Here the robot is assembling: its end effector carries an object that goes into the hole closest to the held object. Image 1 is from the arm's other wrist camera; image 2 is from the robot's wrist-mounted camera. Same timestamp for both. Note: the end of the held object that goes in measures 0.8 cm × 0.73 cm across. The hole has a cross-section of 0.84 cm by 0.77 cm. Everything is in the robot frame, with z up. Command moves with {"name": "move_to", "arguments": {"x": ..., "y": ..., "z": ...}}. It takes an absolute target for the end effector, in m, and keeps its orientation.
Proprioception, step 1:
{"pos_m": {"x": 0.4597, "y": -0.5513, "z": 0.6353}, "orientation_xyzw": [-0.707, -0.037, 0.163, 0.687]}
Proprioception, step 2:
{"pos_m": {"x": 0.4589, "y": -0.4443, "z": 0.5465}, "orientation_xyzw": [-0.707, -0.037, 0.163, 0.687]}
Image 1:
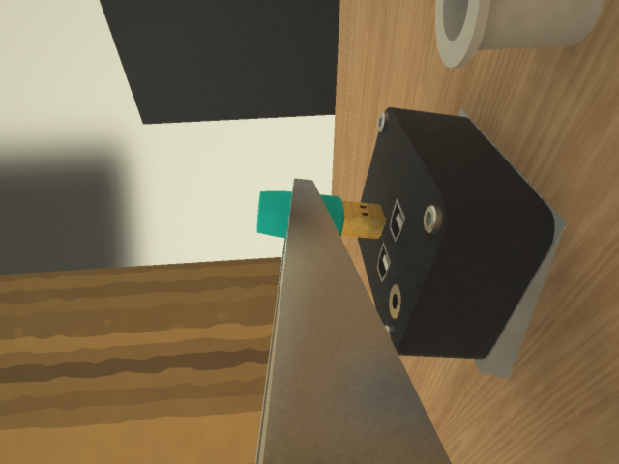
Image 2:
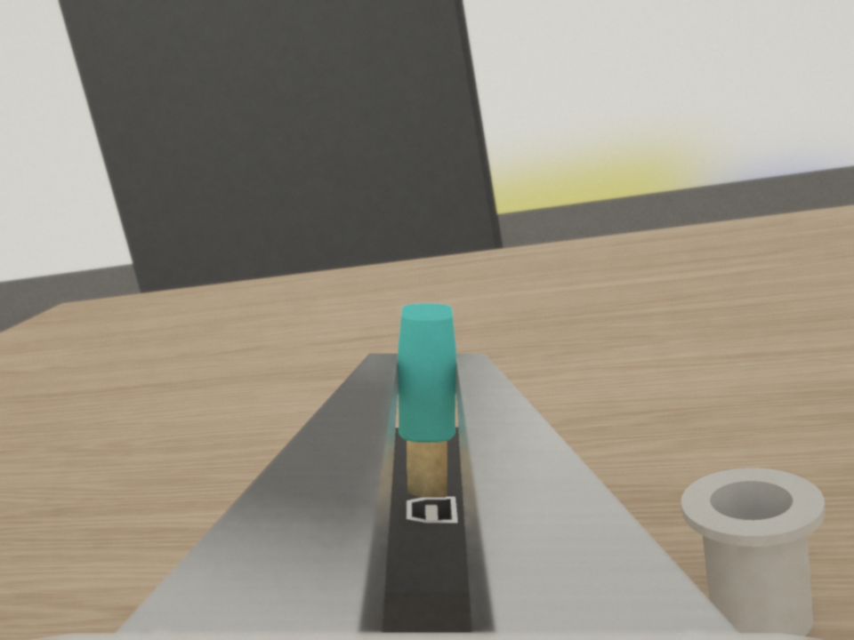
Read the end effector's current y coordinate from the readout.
-0.4443 m
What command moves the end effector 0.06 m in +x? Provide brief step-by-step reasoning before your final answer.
Now at {"x": 0.4589, "y": -0.4443, "z": 0.5465}
Move by {"x": 0.0600, "y": 0.0000, "z": 0.0000}
x: 0.4589 + 0.0600 = 0.5189
y: -0.4443 + 0.0000 = -0.4443
z: 0.5465 + 0.0000 = 0.5465
So: {"name": "move_to", "arguments": {"x": 0.5189, "y": -0.4443, "z": 0.5465}}
